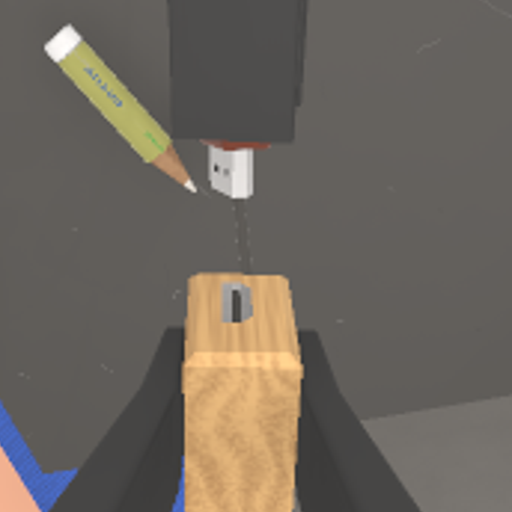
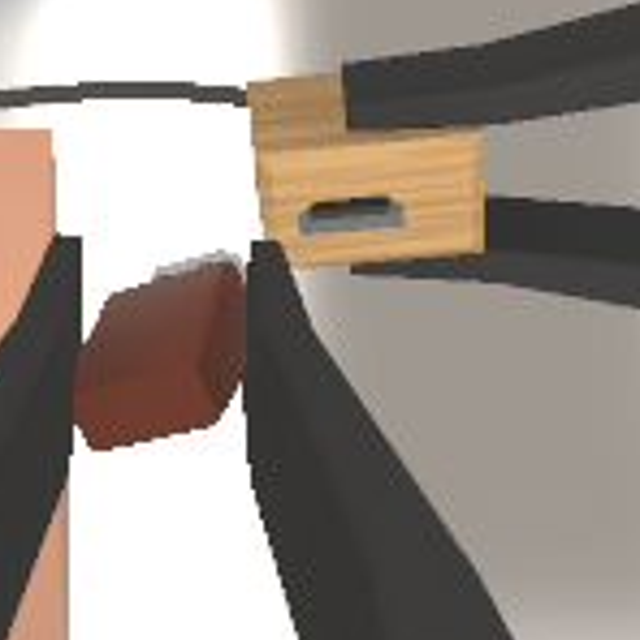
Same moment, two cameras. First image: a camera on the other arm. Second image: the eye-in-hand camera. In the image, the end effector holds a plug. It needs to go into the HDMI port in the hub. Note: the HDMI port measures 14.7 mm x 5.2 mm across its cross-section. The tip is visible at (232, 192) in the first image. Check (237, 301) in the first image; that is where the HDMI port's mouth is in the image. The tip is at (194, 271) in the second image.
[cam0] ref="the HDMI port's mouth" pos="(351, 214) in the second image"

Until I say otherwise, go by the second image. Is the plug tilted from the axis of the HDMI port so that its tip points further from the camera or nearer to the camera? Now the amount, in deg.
0°
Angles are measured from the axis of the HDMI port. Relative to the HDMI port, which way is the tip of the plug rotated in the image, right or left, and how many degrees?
Right, 11 degrees
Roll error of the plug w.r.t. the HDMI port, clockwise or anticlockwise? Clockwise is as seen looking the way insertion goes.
Anticlockwise
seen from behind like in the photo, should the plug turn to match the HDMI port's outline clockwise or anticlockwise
clockwise
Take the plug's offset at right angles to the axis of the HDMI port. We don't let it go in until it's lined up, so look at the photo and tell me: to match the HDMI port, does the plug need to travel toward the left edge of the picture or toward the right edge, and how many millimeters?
Toward the right edge, 22.2 mm
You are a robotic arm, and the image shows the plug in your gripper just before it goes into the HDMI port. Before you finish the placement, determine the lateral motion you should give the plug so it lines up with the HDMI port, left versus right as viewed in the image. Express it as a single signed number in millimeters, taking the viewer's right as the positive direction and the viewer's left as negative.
+22.2 mm
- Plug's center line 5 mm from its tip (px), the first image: (232, 165)
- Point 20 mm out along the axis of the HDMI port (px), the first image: (239, 193)
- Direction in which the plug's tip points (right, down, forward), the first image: [0.01, 0.96, 0.30]
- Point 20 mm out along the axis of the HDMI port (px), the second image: (371, 280)
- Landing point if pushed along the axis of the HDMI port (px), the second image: (194, 234)
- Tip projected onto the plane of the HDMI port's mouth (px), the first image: (231, 248)
